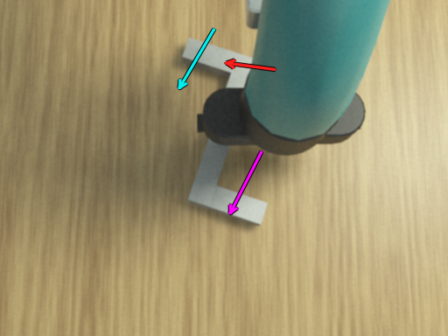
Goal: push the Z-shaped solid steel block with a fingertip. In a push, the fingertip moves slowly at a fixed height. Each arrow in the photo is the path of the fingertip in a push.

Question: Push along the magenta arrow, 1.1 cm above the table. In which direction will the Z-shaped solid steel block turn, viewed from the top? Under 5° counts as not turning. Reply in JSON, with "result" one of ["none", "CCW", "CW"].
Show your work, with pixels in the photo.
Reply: The push goes from (261, 152) to (230, 213).
In the photo, it goes mostly down.
The center of mass is at (223, 130).
The push's line passes right of the center of mass.
Pushing down, right of the center of mass, turns it clockwise.
Answer: {"result": "CW"}
